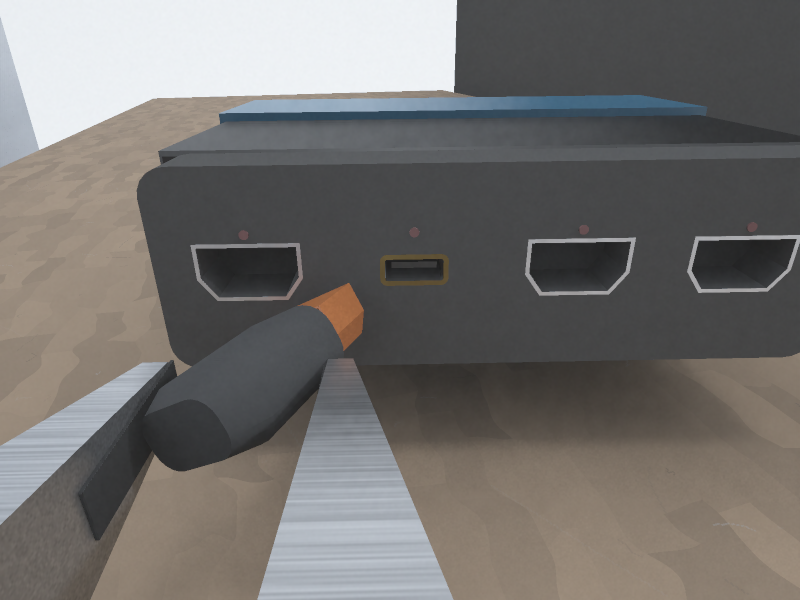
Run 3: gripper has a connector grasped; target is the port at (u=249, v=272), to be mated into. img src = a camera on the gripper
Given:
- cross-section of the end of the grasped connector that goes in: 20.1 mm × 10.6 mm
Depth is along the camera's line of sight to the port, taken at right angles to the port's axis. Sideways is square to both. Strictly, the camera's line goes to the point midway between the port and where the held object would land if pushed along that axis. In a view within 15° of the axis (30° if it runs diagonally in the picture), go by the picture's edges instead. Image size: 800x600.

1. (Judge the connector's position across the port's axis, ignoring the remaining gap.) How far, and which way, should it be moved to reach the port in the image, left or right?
18.2 mm left

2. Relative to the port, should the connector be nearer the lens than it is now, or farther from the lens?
Nearer

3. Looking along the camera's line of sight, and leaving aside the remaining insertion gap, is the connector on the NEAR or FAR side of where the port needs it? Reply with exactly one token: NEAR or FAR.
FAR

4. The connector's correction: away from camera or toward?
Toward the camera.

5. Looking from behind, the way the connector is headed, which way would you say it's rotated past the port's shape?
Counterclockwise.

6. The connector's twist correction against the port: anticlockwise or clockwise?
The twist correction is clockwise.

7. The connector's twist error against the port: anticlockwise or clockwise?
The twist error is anticlockwise.

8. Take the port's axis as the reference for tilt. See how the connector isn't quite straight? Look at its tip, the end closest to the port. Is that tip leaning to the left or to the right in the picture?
Right
